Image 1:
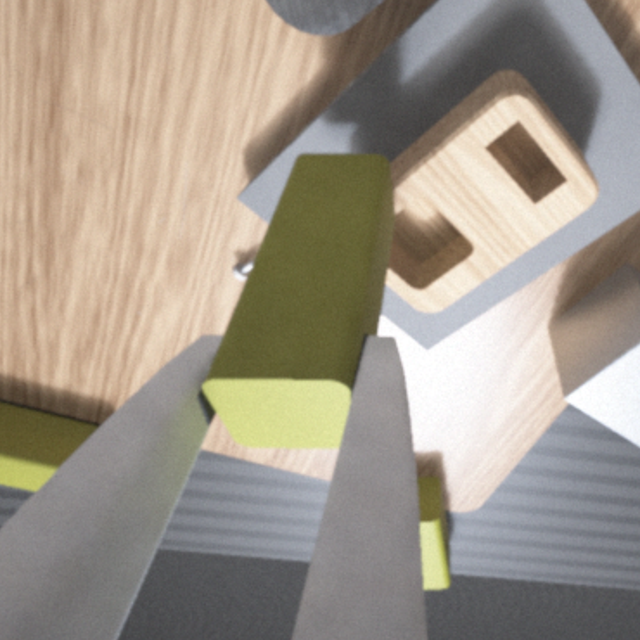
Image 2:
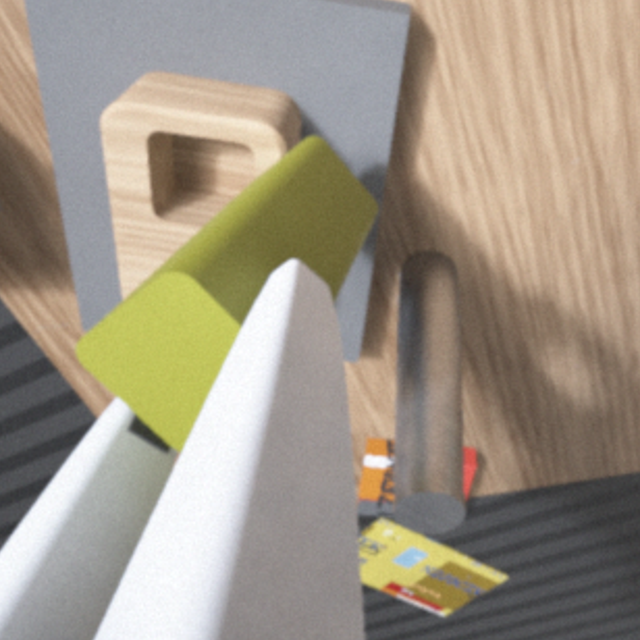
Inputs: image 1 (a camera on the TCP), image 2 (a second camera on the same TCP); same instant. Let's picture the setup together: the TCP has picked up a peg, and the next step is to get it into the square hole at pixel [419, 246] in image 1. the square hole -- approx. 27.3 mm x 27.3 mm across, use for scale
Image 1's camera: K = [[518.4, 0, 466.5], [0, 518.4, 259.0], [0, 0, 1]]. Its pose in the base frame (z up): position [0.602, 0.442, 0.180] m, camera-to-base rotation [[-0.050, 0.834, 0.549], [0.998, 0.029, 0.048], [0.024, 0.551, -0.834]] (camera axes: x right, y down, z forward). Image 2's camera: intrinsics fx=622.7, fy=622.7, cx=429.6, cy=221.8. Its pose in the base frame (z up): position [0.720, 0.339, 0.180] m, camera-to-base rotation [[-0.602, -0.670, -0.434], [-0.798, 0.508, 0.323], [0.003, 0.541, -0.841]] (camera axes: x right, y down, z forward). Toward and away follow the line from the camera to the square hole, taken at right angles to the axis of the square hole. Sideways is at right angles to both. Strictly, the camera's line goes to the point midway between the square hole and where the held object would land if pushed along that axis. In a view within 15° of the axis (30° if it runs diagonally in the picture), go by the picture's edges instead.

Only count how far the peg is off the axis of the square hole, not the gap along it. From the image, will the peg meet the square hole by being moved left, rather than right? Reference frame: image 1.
No
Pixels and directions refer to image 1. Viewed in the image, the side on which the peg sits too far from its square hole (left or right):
Left
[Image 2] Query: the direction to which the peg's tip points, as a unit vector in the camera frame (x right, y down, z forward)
[0.11, -0.40, 0.91]
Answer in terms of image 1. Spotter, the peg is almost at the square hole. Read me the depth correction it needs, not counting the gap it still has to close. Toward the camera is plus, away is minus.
-15 mm
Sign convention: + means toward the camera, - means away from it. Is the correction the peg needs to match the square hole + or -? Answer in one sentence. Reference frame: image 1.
The correction is -.
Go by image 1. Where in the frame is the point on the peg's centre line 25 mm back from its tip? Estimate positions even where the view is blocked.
(332,250)
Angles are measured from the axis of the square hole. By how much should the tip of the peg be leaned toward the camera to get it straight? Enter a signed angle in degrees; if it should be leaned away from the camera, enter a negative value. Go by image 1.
-11°
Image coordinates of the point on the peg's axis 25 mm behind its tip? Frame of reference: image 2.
(282,240)
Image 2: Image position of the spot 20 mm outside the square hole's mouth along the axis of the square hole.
(176,225)
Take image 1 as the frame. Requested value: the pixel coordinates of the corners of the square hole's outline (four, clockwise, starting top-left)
(359,243), (421,193), (479,250), (418,294)
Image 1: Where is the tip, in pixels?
(347,192)
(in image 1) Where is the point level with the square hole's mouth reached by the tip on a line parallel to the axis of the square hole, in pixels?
(349,187)
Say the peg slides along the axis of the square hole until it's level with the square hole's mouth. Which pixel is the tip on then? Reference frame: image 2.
(314,194)
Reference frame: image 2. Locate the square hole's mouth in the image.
(202,183)
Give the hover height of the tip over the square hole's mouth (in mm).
3 mm
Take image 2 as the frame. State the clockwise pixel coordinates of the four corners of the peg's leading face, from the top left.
(242,189), (316,130), (384,211), (310,264)
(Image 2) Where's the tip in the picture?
(313,200)
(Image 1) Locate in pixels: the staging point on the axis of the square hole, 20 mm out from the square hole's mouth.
(416,283)
